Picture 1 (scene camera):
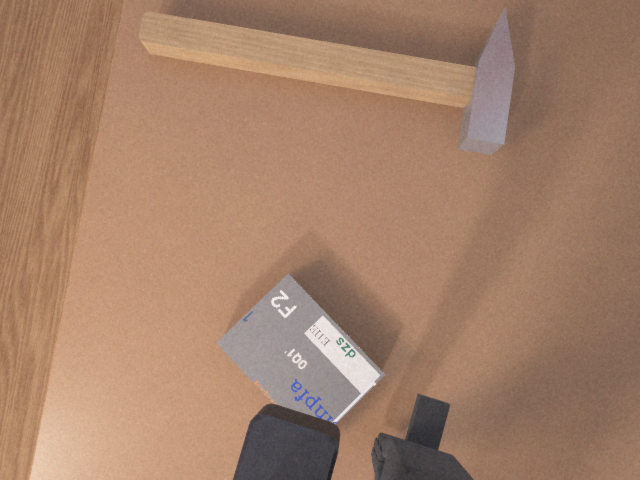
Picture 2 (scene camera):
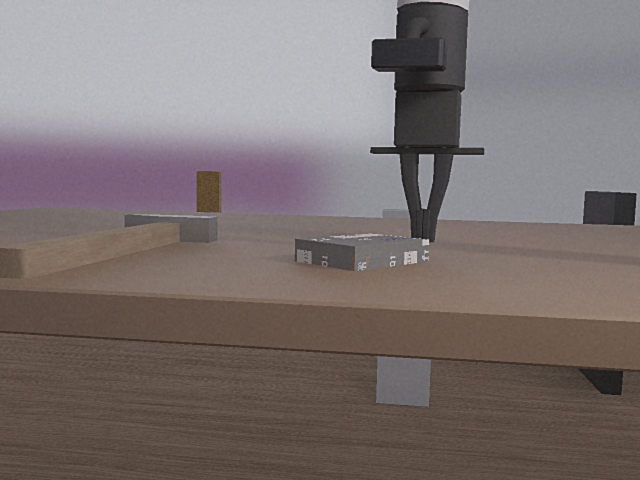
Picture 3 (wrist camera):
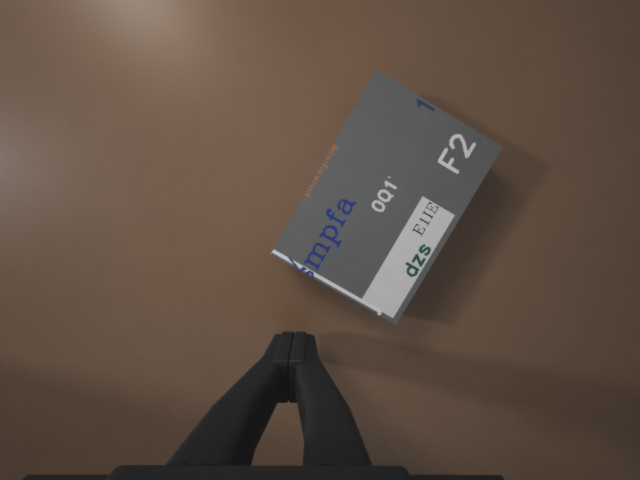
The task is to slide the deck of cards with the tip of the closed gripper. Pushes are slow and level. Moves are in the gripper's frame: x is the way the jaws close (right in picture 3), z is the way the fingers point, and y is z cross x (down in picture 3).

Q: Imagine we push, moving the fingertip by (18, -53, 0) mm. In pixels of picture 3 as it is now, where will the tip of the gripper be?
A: (331, 244)

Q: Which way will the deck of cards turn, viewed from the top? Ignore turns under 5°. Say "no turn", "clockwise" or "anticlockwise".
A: clockwise

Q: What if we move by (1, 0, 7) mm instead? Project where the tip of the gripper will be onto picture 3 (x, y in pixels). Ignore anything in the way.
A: (296, 341)
